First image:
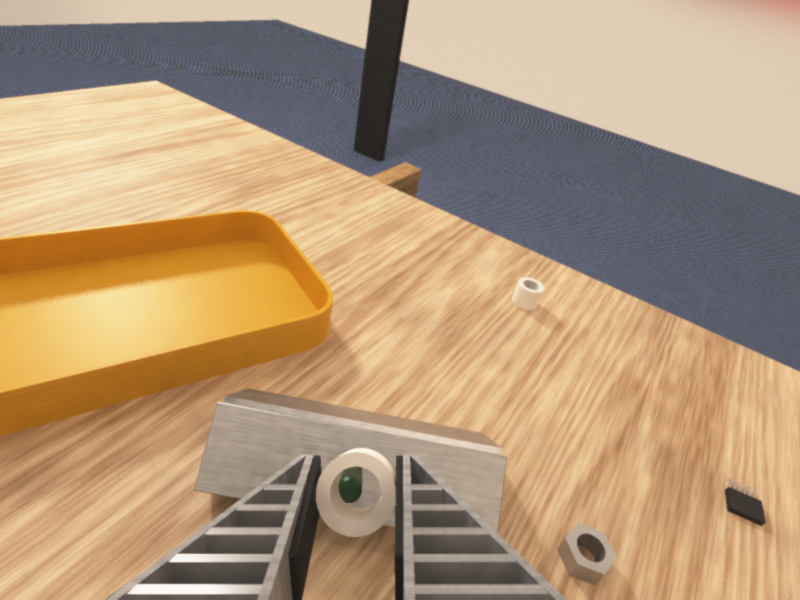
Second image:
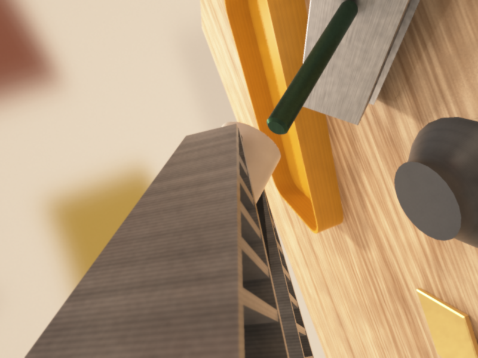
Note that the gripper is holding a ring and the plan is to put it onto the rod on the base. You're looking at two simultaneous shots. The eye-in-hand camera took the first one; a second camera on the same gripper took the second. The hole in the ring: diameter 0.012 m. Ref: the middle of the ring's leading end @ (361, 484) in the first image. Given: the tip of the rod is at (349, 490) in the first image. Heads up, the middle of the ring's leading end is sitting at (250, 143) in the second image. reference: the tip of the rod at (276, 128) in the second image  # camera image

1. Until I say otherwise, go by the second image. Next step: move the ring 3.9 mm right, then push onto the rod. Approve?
Not yet. Swing the ring's tail end 4 degrees closer to the camera, pivoting on its leading end. Then make that move, and push it straight on.
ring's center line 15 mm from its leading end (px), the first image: (356, 492)
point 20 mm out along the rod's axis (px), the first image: (347, 501)
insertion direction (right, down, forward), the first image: [-0.07, 0.23, 0.97]
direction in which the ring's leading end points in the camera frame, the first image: [0.00, 0.23, 0.97]
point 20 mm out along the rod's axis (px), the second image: (243, 181)
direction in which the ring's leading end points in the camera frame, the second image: [0.47, -0.82, 0.32]
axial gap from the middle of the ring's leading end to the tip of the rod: 9.6 mm
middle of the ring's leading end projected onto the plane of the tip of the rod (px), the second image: (266, 118)
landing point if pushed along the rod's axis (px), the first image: (361, 480)
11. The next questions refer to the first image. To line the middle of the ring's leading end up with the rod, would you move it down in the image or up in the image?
down
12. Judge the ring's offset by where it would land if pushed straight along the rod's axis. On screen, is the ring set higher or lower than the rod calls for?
higher
